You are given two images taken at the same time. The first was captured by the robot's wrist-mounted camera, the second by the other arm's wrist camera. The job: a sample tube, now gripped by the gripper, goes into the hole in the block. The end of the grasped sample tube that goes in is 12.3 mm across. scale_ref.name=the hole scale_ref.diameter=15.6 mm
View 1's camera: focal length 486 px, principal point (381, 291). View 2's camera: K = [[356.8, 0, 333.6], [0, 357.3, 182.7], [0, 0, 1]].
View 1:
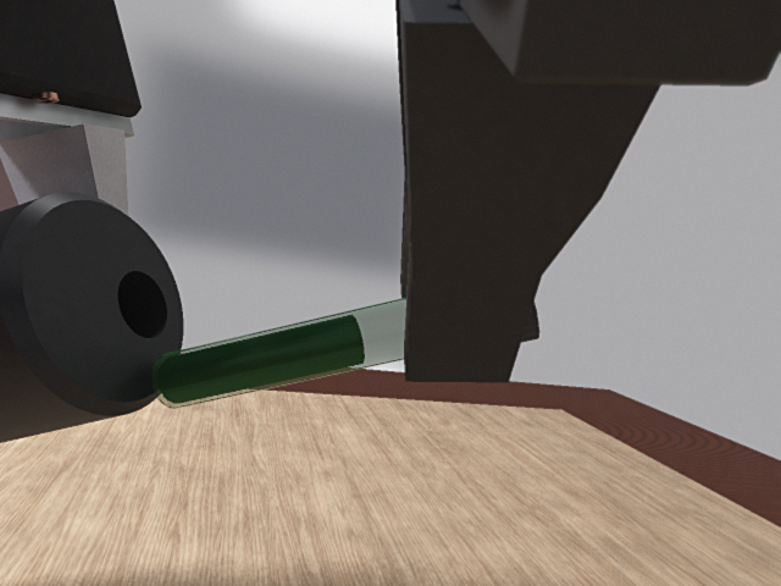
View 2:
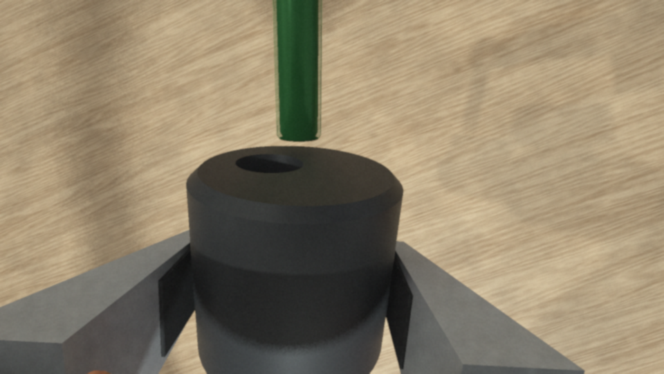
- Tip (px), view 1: (168, 381)
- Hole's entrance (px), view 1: (144, 304)
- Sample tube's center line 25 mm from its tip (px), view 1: (273, 357)
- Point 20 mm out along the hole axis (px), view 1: (222, 282)
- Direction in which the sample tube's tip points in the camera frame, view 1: [-0.96, 0.23, 0.14]
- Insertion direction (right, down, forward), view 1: [-0.95, 0.24, 0.20]
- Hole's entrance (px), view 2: (270, 162)
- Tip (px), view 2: (299, 138)
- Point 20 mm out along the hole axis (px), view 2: (270, 73)
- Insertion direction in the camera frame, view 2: [-0.07, 0.94, 0.33]
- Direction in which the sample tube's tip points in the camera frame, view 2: [-0.02, 0.95, 0.31]
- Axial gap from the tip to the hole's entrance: 2.5 mm
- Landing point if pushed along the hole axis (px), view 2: (298, 146)
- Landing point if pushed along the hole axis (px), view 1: (158, 383)
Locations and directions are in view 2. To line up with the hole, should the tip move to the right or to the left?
Left
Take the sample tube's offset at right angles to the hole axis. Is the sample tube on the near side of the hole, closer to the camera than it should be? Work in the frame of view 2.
No
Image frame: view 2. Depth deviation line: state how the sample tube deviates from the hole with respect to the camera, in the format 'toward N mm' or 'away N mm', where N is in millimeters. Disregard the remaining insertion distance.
away 16.6 mm
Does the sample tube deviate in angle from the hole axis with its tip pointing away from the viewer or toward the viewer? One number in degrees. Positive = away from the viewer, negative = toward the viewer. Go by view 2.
-2
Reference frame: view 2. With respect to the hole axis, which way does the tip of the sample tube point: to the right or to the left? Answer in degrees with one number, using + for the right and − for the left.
+3
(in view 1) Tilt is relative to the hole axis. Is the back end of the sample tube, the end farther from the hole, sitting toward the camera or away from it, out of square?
Away from it
